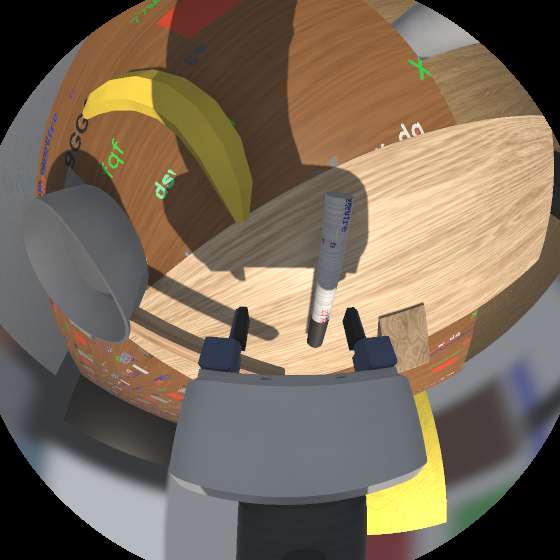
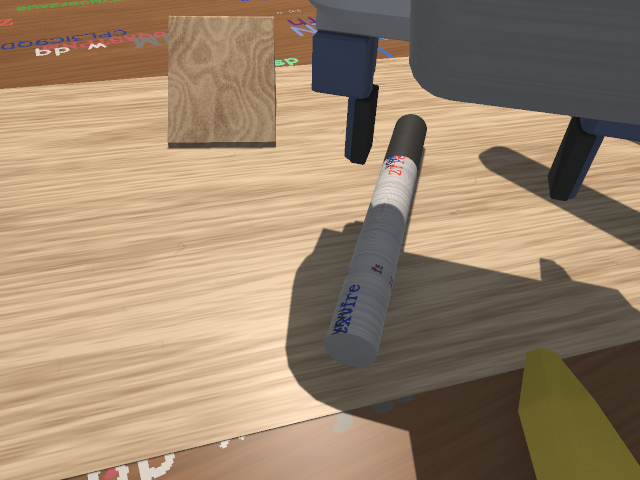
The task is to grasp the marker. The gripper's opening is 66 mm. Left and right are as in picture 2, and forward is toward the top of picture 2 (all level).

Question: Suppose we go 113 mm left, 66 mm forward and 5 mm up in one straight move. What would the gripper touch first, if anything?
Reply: Nothing
